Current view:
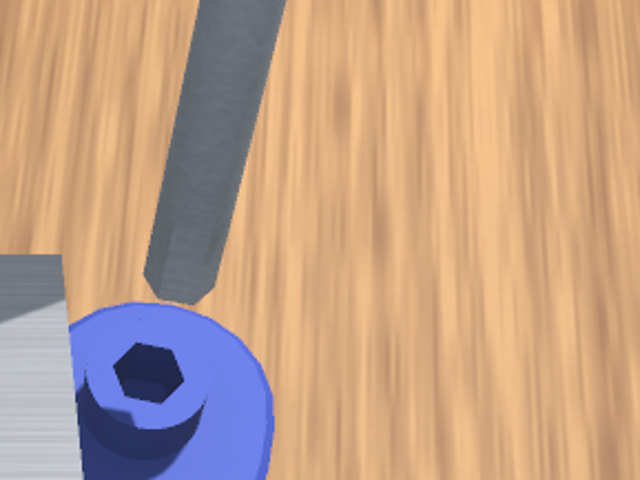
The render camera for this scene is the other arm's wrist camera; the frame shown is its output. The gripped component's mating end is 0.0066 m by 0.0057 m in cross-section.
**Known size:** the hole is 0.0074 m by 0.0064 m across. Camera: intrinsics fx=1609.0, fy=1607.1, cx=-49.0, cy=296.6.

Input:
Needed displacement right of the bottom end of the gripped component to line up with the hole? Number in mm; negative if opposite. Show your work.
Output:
Tip at x=178, y=284, hole at x=148, y=372
Gap along the axis ≈ 17.8 mm
Pushed straight in, it lands at x=155, y=374
Its miss has a component of 7.3 px right
Scale that way ≈ 10.0 px/mm
Offset = 7.3 / 10.0 = 0.7 mm
Answer: -0.7

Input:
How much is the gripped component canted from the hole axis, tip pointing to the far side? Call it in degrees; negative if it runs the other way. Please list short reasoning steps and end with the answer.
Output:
If it were straight, the gripped component would be seen about 32° from end-on
It's seen about 47° from end-on
Its top leans 47 - 32 = 15° to the far side, so its tip points to the near side
Answer: -15

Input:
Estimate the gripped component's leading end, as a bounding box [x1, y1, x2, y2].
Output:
[144, 261, 211, 307]

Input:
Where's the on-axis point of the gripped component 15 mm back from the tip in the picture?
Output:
x=206, y=157

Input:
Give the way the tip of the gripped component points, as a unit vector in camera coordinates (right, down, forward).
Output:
[-0.07, 0.71, 0.70]
